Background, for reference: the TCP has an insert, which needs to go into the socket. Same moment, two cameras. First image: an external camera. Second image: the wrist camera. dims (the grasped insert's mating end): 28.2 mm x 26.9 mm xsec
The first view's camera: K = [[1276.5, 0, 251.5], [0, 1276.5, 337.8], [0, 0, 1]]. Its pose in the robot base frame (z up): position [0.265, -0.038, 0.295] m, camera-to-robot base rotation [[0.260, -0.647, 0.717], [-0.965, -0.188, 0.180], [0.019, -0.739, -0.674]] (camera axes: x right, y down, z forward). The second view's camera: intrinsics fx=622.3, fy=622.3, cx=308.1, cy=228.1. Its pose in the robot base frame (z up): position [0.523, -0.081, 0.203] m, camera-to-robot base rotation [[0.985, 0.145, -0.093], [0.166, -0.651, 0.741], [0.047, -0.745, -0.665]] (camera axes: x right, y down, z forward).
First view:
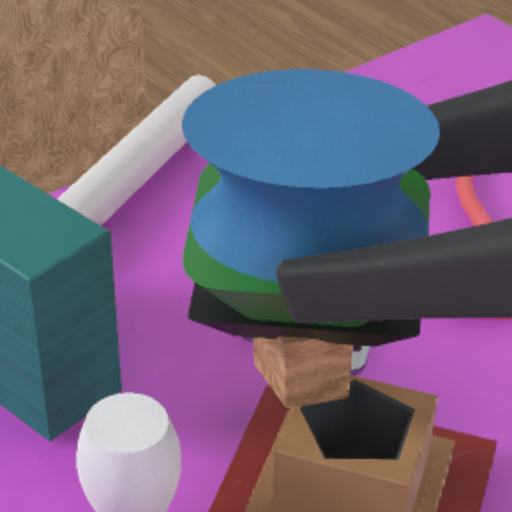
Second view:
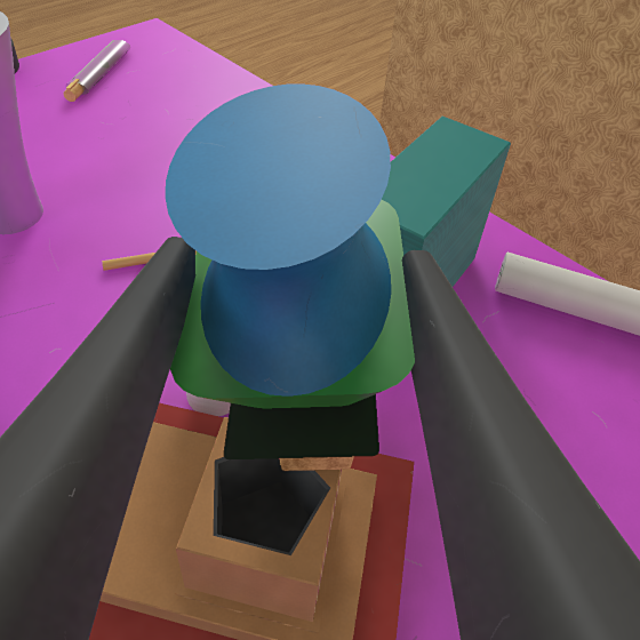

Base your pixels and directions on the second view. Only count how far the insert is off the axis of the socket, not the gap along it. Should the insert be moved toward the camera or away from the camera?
toward the camera
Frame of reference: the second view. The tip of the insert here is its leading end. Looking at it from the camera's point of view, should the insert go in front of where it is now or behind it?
front
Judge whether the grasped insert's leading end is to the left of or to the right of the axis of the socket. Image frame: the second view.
Right
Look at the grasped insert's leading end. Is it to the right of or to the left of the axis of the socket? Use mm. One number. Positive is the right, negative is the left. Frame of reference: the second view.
12
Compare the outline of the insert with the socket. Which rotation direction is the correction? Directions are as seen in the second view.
Clockwise
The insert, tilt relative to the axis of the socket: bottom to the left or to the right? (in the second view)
Right
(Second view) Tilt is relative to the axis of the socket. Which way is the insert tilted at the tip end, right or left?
Right
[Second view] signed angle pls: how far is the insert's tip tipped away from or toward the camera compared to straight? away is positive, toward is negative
-2°
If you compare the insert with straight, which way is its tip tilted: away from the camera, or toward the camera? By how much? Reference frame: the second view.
Toward the camera, 2 degrees
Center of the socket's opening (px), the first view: (358,422)
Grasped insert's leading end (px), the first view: (307,371)
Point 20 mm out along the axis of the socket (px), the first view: (364,369)
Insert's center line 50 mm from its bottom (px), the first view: (308,245)
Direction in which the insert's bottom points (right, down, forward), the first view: [0.03, 0.64, 0.76]
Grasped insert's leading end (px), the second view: (317,430)
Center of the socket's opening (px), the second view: (266,492)
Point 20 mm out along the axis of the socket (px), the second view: (266,453)
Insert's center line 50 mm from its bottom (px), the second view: (299,304)
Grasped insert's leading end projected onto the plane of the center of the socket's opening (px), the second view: (316,440)
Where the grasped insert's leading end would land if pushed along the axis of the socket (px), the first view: (306,384)
